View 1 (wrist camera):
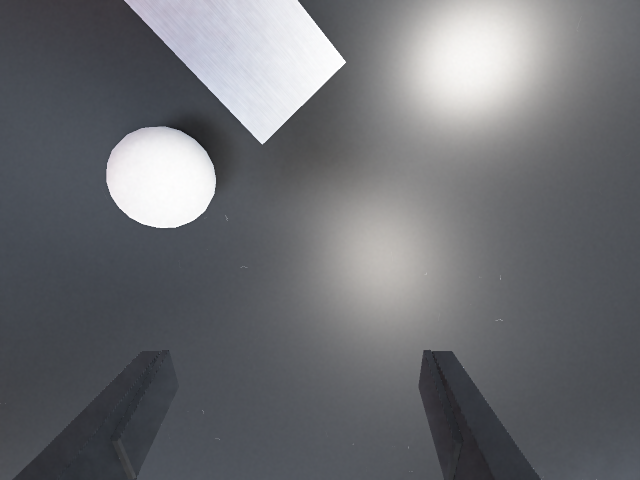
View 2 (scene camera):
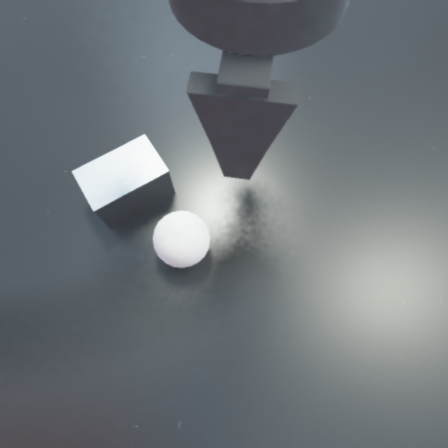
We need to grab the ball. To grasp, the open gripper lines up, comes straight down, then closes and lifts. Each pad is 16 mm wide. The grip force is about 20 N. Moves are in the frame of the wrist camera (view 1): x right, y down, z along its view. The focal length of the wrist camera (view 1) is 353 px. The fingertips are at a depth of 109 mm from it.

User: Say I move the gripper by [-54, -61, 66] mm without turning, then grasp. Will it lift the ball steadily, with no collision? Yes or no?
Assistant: Yes

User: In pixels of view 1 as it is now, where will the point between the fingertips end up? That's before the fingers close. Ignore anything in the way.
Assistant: [196, 196]

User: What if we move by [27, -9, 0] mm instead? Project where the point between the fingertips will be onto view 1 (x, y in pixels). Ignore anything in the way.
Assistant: [383, 338]

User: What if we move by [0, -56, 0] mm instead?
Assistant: [296, 185]

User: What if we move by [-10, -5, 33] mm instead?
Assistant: [277, 325]

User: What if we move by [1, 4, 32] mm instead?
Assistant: [305, 350]
